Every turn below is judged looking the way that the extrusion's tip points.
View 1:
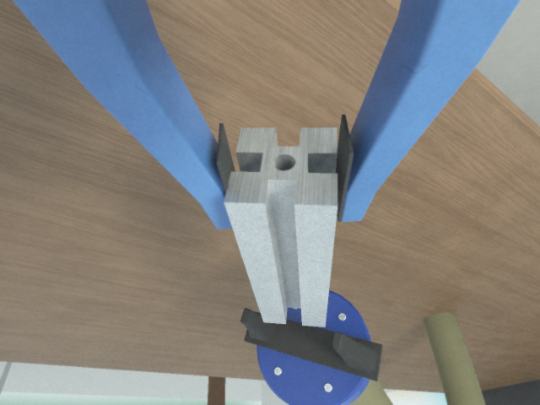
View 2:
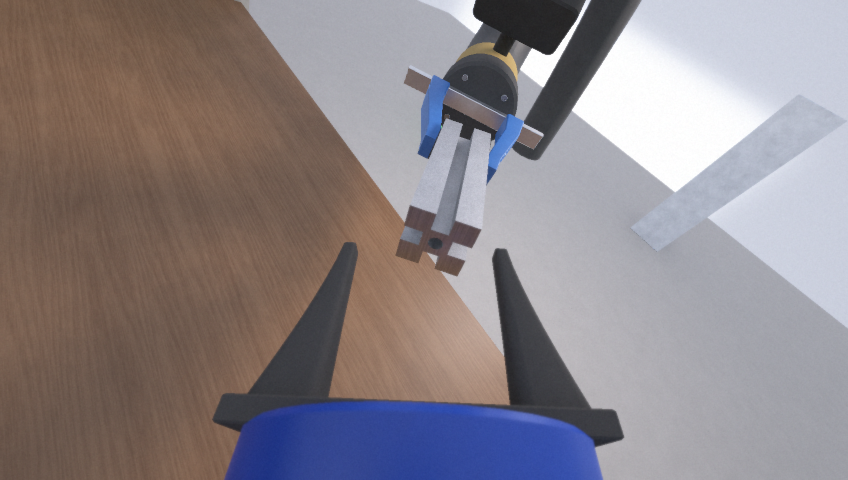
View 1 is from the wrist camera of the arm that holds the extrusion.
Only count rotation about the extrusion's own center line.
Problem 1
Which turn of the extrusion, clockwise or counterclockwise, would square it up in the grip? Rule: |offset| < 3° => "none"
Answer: counterclockwise
